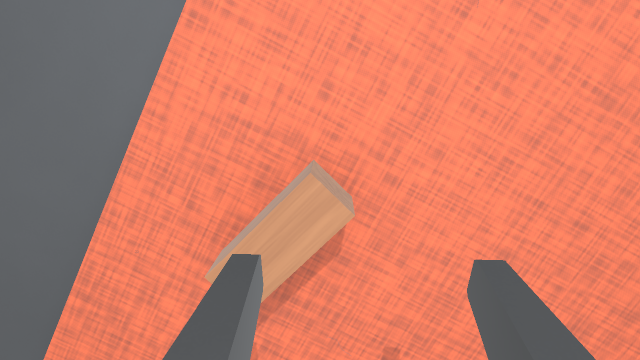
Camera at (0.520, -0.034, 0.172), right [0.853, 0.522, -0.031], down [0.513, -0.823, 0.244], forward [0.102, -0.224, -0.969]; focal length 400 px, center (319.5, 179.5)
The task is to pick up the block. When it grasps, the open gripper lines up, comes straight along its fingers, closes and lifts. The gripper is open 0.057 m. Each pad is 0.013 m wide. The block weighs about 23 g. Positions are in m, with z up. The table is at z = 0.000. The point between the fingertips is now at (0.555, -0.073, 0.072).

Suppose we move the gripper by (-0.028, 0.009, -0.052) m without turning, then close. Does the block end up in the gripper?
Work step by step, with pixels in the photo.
Open fingertips: (234, 156) and (380, 158)
Their height above the table: 0.019 m
Way in: clear.
The fingers overlap it by 0.009 m from their tips.
They meet a corner or a slope.
That's too steep for friction to hold.
Answer: No.

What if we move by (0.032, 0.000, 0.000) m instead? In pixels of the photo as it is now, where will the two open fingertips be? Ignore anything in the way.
(361, 325) and (564, 331)

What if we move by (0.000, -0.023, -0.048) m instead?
(254, 259) and (395, 262)
